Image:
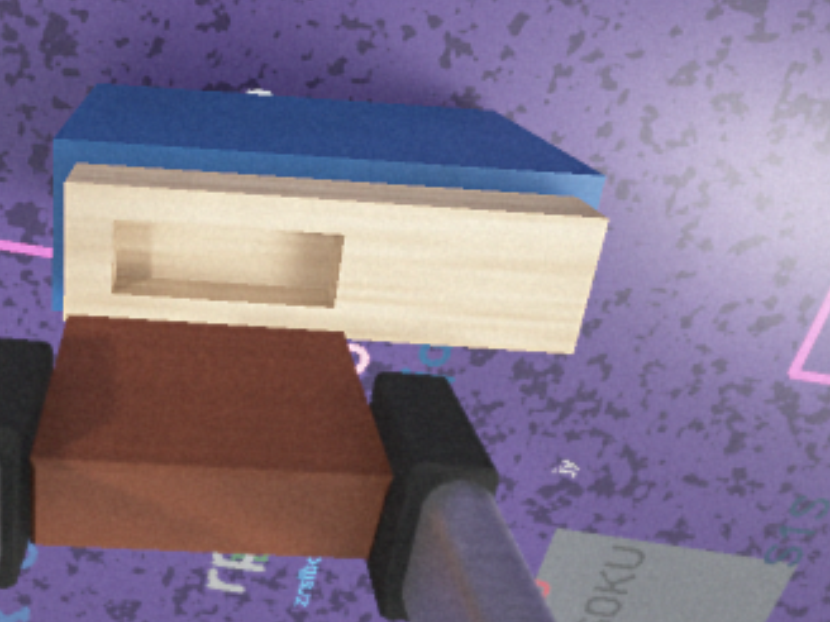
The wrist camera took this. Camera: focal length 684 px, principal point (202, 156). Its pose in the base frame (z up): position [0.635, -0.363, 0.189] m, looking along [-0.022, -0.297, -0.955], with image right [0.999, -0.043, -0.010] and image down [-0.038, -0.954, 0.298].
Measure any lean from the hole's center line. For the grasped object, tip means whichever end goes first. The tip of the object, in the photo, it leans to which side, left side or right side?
left

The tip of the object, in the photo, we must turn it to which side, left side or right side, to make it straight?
right

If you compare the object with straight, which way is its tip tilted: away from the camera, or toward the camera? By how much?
Toward the camera, 6 degrees

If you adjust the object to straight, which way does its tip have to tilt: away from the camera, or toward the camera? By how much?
Away from the camera, 6 degrees

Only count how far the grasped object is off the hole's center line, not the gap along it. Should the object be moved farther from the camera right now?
No

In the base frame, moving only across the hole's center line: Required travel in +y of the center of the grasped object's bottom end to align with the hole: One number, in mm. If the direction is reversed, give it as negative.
2.5

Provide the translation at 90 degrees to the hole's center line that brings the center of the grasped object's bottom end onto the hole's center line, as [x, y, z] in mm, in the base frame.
[4.4, 2.5, 0.0]

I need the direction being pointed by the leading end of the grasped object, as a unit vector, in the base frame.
[-0.03, 0.10, -0.99]

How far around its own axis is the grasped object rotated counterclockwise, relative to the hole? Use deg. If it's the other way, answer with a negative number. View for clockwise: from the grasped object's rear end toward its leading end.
-2

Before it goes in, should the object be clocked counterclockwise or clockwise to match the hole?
counterclockwise
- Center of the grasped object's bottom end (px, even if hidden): (202, 356)
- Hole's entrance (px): (226, 264)
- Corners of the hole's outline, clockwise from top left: (113, 219), (344, 234), (334, 308), (110, 293)
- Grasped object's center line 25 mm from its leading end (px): (207, 490)
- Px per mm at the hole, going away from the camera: 4.7
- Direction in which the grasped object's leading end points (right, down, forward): [-0.02, -0.39, 0.92]
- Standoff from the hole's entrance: 26.9 mm
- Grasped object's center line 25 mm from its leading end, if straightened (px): (201, 474)
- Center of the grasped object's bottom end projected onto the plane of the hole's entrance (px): (204, 276)
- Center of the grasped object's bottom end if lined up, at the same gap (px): (230, 342)
